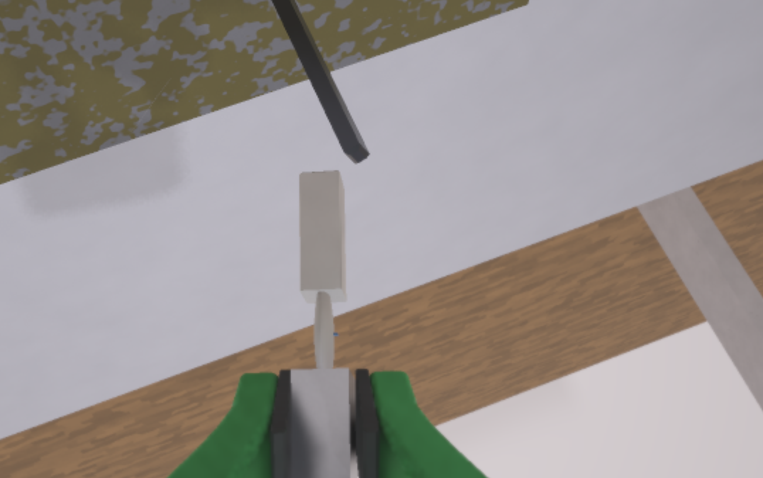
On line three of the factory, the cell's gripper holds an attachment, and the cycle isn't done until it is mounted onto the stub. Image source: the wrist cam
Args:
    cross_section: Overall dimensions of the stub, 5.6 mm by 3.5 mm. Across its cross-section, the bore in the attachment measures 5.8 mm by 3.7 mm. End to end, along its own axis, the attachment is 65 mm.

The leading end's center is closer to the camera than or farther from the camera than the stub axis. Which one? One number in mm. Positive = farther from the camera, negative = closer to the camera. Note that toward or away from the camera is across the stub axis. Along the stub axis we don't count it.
-2.4

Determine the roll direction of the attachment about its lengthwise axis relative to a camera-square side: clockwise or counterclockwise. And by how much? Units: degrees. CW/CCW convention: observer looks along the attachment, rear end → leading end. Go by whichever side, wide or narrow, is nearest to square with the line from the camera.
7° counterclockwise

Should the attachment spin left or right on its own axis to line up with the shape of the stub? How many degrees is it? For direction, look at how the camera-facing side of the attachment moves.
17° left

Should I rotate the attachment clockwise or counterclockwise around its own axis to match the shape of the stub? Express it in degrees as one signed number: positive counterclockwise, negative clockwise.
+17

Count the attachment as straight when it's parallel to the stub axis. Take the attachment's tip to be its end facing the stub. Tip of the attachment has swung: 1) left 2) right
2

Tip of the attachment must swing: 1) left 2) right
1

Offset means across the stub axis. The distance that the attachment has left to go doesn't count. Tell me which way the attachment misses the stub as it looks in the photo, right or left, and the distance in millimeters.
Left, 8.2 millimeters

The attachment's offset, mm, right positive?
-8.2 mm

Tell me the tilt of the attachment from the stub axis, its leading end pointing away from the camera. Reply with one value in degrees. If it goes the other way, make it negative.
-5

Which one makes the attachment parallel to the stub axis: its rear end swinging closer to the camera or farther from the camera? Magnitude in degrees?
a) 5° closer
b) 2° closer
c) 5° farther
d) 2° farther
a

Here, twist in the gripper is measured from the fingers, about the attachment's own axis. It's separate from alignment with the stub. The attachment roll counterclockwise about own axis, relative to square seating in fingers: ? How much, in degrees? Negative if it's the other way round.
+7
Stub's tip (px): [358, 157]
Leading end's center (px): [322, 181]
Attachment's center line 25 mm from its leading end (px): [323, 308]
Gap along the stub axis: 2.6 mm
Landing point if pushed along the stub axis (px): [317, 170]
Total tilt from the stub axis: 23°
